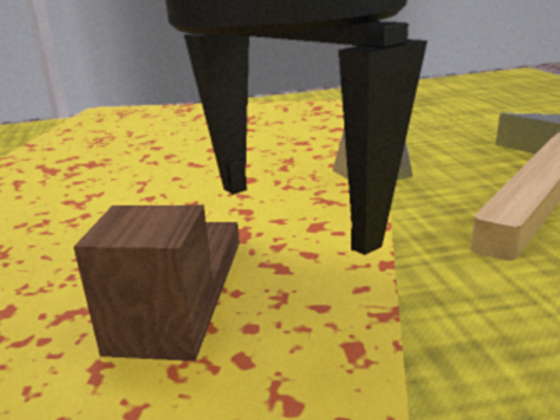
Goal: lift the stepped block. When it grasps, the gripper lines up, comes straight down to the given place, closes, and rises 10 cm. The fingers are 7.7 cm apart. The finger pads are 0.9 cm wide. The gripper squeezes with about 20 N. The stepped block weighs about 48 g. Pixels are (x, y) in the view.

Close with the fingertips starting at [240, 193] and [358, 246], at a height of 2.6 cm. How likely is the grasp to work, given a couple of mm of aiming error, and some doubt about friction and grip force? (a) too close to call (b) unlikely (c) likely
b
